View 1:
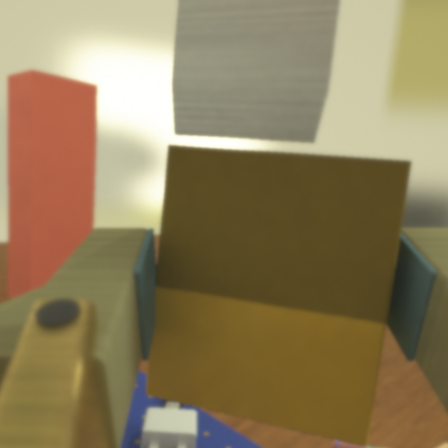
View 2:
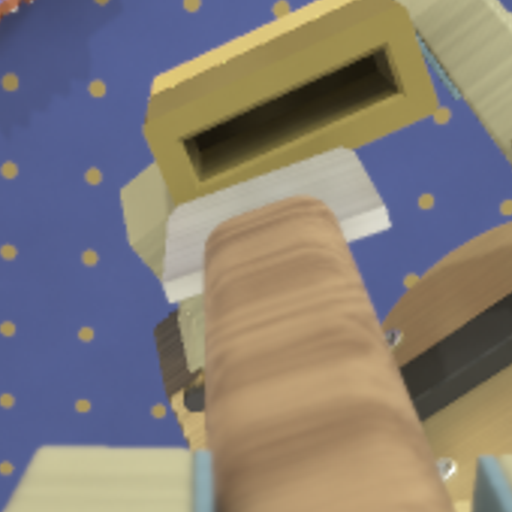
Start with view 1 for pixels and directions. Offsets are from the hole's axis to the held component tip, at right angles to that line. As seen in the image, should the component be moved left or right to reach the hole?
Right
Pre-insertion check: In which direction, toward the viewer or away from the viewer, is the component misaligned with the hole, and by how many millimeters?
Toward the viewer, 4.3 mm
